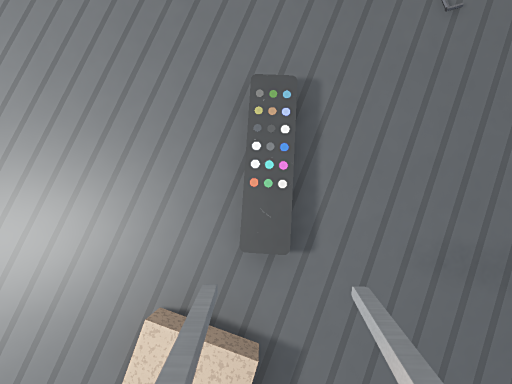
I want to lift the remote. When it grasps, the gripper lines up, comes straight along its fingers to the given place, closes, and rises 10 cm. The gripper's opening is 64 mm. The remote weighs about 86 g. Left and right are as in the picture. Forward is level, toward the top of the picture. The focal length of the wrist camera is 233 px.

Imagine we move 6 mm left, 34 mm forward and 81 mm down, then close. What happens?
It's held firmly, and lifts cleanly.

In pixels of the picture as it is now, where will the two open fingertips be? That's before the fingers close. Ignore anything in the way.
(230, 218) and (306, 219)

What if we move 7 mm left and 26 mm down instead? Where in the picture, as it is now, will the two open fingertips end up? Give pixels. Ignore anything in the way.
(215, 275) and (323, 277)

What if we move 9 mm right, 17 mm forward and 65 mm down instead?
(246, 240) and (330, 241)

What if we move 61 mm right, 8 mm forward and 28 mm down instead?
(328, 261) and (438, 263)

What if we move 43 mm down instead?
(230, 269) and (327, 270)

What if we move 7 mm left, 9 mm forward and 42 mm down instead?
(218, 255) and (315, 256)

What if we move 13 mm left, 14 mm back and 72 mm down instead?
(218, 280) and (300, 281)

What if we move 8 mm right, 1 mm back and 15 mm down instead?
(237, 281) and (356, 283)

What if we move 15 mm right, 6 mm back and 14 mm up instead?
(245, 314) and (402, 317)
